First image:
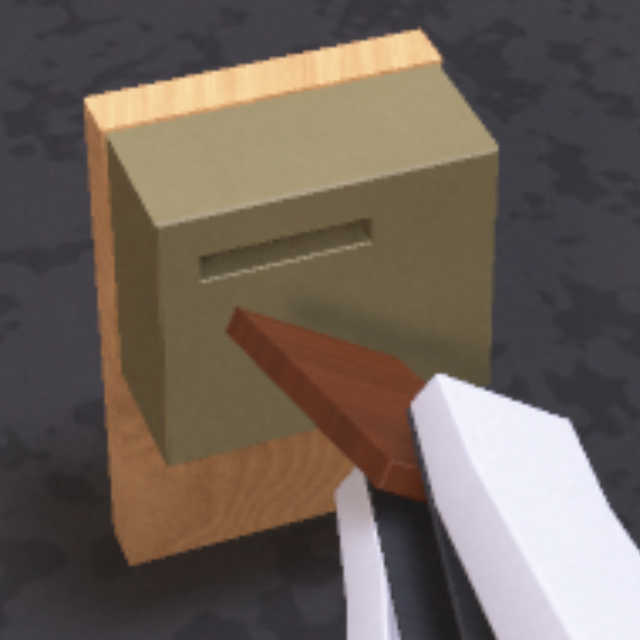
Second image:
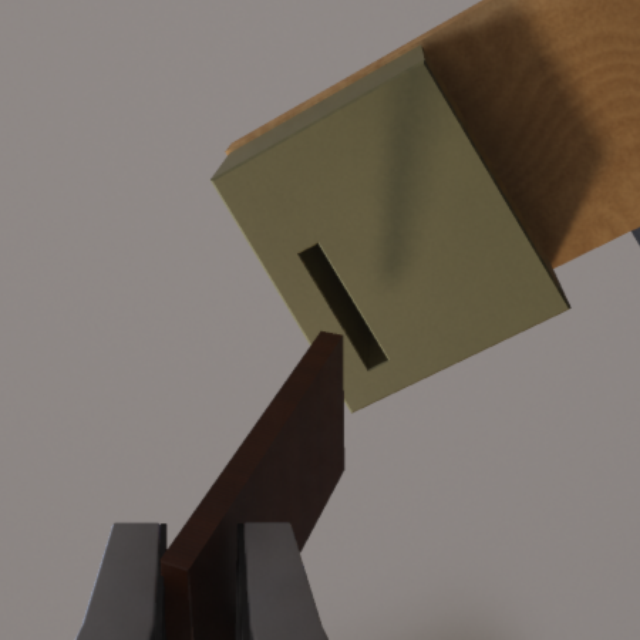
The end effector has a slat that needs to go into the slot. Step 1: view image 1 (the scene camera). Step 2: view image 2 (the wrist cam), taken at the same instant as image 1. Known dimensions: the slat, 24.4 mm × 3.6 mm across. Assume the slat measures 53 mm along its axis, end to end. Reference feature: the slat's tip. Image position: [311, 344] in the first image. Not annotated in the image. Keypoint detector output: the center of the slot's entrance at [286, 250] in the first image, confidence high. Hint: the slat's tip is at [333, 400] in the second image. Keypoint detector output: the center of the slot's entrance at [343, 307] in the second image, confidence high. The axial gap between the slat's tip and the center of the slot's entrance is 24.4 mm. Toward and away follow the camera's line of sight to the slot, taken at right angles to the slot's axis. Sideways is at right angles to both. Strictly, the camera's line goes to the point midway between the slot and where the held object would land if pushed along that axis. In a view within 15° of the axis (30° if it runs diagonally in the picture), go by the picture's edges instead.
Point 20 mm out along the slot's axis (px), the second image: [337, 352]
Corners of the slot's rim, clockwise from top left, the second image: [298, 253], [318, 243], [388, 360], [368, 370]
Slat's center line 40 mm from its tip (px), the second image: [228, 573]
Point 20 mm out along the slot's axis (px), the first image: [337, 335]
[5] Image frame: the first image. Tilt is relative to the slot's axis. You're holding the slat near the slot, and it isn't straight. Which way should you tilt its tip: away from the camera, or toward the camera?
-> toward
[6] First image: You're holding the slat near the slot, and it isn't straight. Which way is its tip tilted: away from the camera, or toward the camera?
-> away
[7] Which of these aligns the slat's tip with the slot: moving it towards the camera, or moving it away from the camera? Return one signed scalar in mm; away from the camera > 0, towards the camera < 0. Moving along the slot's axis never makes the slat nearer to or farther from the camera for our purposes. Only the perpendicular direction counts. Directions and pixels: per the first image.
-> 5.2
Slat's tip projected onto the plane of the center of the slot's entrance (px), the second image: [341, 339]
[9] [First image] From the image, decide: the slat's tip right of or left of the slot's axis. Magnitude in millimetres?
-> Left, 3.4 mm
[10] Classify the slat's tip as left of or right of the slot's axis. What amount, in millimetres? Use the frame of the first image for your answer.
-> Left, 3.4 mm
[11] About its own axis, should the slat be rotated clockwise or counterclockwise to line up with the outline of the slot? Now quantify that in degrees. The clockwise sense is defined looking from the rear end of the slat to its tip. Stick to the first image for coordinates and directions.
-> Counterclockwise, 31 degrees
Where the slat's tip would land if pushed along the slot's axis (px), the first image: [250, 237]
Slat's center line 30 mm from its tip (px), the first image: [398, 427]
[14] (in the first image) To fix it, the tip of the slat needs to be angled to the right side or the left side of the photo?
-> It needs to be angled to the right side.
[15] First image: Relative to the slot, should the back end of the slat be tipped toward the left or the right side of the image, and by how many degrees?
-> Toward the left side, 8 degrees
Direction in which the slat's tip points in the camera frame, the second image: [0.44, -0.28, 0.85]
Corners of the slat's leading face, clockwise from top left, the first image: [235, 305], [396, 356], [385, 381], [224, 331]
